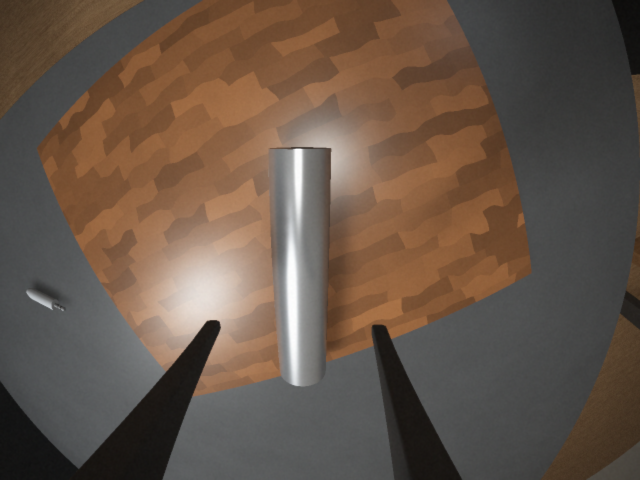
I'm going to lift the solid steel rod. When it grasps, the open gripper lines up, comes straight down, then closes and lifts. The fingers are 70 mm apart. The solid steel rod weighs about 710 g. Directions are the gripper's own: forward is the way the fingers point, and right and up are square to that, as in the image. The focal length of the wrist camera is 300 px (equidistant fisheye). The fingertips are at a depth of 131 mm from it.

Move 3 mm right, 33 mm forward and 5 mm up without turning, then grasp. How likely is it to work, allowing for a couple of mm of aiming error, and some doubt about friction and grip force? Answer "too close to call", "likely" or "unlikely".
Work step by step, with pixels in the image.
Open fingertips: [241, 284] and [369, 286]
Their height above the table: 14 mm
Way in: clear.
The fingers overlap it by 15 mm from their tips.
Width at the pads: 28 mm
Once gripped, the pads press on it head-on.
Weight: about 710 g
Center of mass: [300, 278], 5 mm horizontally from the middle of where it's gripped
The pads can hold that.
Answer: likely

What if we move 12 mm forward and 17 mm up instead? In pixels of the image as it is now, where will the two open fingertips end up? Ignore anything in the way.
[222, 281] and [371, 283]

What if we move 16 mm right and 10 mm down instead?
[256, 343] and [403, 343]

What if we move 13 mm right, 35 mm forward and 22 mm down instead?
[263, 323] and [381, 324]

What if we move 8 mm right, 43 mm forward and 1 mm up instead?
[254, 282] and [375, 283]
